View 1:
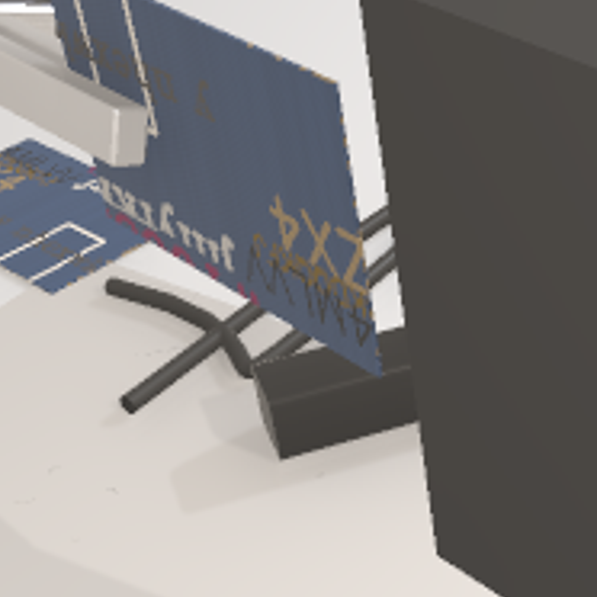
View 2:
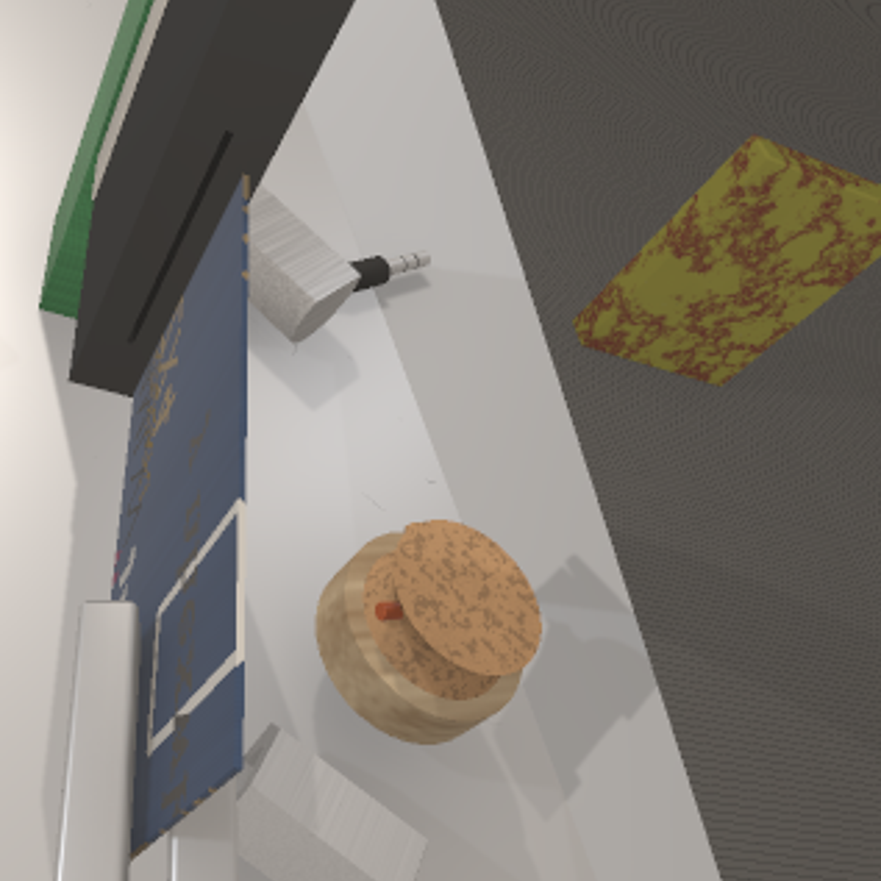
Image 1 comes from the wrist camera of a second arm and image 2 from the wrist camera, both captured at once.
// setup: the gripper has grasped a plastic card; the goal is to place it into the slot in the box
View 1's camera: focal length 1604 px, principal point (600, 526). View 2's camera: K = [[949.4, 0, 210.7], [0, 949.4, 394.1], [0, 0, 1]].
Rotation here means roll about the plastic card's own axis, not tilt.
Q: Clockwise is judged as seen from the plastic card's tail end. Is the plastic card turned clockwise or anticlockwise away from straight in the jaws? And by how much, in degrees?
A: 20° clockwise
